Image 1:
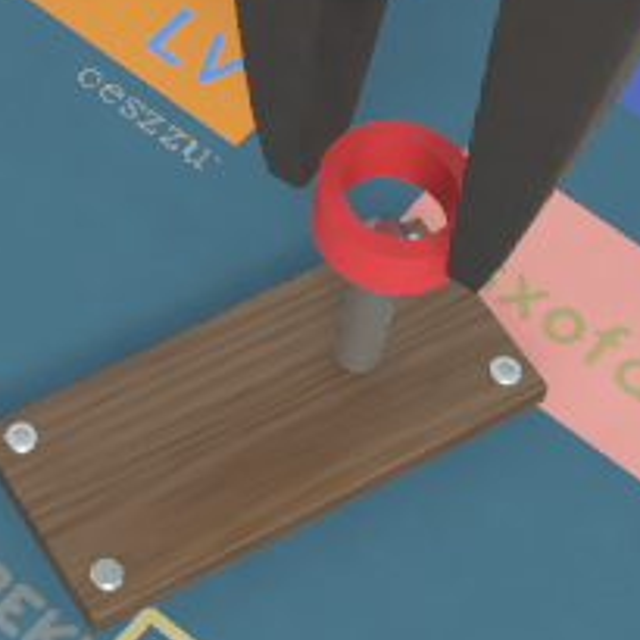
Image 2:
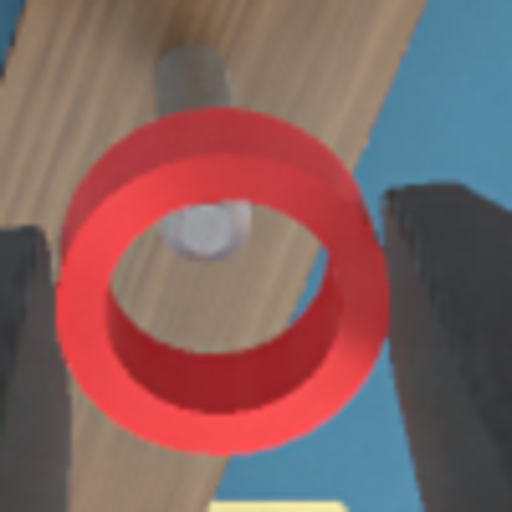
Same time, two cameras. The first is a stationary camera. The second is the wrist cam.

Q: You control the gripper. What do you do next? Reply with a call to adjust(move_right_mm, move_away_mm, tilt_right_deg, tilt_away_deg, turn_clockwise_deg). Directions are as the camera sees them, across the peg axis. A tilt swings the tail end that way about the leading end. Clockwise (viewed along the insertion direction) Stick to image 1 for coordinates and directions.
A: adjust(-0.2, 1.1, -1, 0, 0)
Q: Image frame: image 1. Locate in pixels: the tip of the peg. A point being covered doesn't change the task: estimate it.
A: (387, 230)
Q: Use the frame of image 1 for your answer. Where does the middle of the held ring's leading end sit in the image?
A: (390, 225)
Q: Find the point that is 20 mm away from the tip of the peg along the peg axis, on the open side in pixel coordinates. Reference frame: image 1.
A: (404, 160)
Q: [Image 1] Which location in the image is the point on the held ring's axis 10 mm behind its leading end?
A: (399, 190)
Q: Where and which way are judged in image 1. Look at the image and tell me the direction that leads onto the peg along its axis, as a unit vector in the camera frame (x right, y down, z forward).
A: [-0.05, 0.66, 0.75]
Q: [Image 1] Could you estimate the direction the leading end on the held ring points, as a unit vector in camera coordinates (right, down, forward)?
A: [-0.06, 0.66, 0.75]
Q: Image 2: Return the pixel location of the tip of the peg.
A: (206, 229)
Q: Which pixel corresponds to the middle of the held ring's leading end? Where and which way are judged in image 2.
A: (216, 254)
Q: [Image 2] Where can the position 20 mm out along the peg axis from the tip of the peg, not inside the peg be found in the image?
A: (217, 338)
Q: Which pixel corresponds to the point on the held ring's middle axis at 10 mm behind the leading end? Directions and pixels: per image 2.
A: (223, 307)
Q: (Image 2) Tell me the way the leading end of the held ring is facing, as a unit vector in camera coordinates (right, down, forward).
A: [-0.03, -0.43, 0.90]
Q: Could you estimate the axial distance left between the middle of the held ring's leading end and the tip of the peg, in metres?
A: 0.003 m
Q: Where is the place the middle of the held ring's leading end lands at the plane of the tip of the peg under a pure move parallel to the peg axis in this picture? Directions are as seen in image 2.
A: (214, 238)
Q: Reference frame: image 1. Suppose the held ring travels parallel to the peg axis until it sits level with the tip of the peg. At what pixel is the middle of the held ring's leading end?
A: (387, 236)
